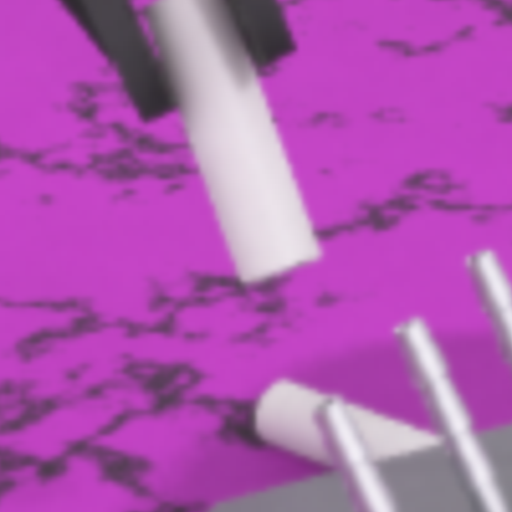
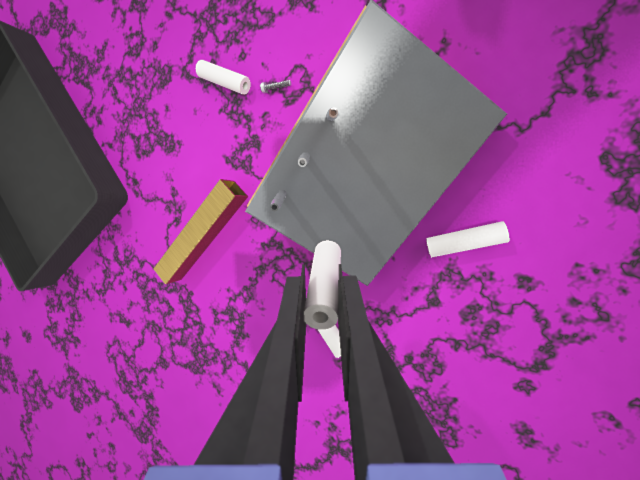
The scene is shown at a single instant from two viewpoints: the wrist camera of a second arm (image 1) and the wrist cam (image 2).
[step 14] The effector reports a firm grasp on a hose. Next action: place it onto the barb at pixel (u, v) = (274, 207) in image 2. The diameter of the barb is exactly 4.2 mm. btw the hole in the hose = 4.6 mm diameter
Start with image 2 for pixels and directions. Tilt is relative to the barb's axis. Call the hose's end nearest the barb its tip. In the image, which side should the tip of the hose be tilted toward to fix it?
Left
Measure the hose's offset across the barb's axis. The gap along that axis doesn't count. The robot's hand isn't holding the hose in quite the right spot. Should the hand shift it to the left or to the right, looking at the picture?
It should shift it to the left.
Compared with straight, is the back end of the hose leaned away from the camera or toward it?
Away from the camera
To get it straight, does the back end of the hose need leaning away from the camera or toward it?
Toward the camera
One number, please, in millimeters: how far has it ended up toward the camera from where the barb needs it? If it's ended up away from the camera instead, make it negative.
-12 mm
